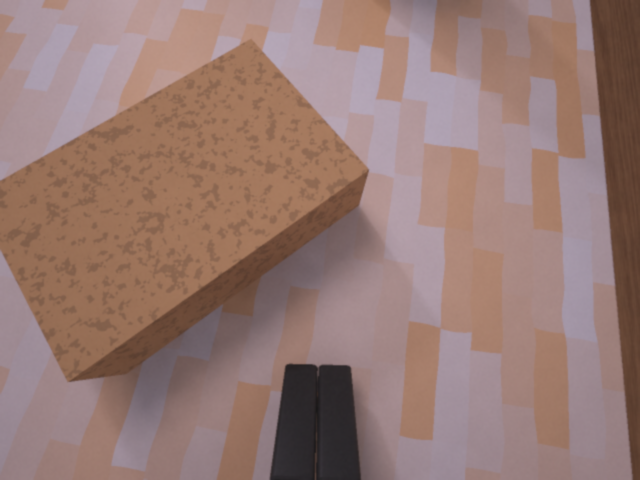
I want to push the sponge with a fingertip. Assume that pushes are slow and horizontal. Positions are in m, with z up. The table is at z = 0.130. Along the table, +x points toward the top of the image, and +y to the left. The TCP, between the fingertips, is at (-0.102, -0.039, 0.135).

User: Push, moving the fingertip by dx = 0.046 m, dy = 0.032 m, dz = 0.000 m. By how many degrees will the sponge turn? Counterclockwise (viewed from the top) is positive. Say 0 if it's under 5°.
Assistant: 0

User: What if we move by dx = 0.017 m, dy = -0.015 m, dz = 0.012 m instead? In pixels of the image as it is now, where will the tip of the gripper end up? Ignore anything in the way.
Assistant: (367, 323)
